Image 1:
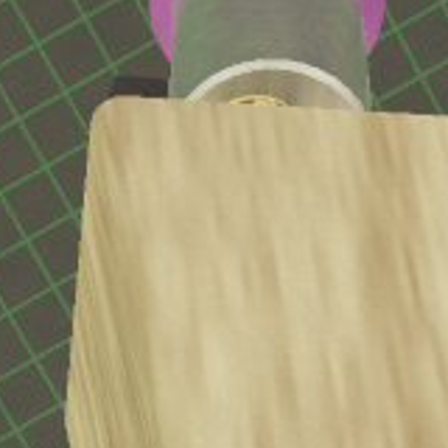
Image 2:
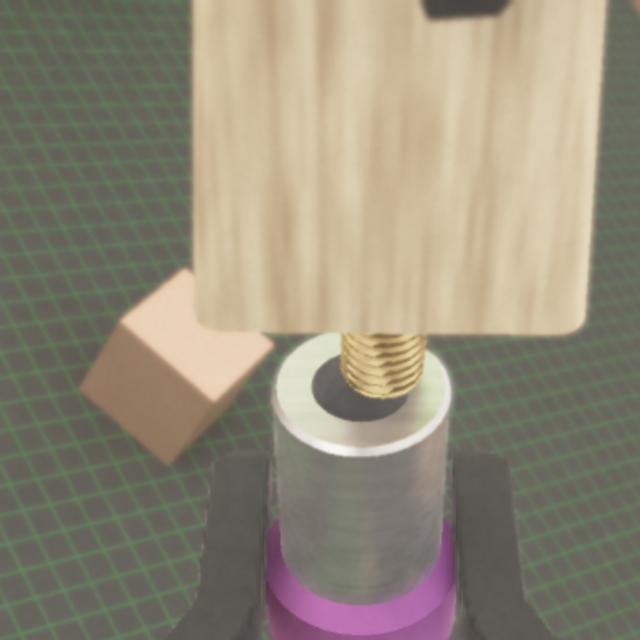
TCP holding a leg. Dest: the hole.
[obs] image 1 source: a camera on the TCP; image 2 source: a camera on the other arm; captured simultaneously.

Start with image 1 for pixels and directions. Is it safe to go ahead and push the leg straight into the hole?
Not yet. Swing the leg's back end 5° left, pivoting on its leading end. Move the leg 1 mm right and 2 mm away from the camera. Then push it straight in.
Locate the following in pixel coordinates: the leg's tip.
[253, 134]
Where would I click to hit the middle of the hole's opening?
[271, 154]
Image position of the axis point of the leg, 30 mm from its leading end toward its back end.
[309, 436]
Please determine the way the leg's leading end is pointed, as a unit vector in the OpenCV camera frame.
[-0.13, -0.65, 0.75]
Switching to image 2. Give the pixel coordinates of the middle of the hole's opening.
[361, 385]
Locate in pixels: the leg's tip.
[382, 368]
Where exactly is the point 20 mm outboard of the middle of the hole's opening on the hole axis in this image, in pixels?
[361, 149]
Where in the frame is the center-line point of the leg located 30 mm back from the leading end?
[393, 7]
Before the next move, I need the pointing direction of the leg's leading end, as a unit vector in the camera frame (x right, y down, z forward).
[-0.01, 0.59, 0.81]
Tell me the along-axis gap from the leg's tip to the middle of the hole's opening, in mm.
0 mm
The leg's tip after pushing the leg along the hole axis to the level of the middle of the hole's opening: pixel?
[382, 372]
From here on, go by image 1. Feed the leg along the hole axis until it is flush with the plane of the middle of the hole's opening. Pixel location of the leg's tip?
[253, 131]
